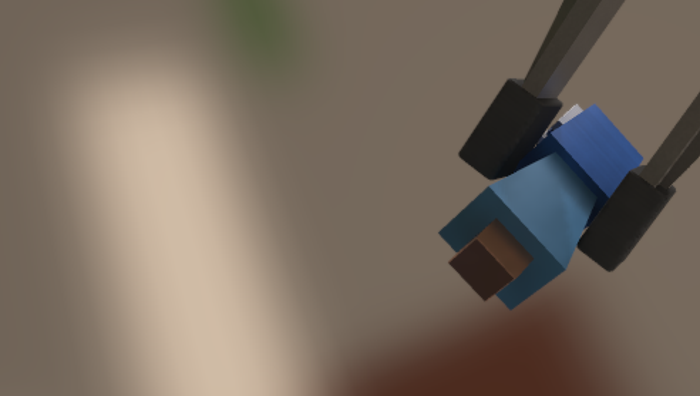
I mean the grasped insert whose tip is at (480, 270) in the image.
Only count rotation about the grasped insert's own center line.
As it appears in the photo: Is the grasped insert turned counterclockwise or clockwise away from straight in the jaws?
Clockwise
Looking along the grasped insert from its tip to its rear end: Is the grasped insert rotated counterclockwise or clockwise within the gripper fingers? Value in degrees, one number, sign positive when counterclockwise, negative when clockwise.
-15
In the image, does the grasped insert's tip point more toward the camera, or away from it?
Toward
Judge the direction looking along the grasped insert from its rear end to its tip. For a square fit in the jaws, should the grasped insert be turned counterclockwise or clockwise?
Clockwise
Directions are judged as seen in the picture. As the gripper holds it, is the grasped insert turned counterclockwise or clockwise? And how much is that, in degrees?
15° clockwise
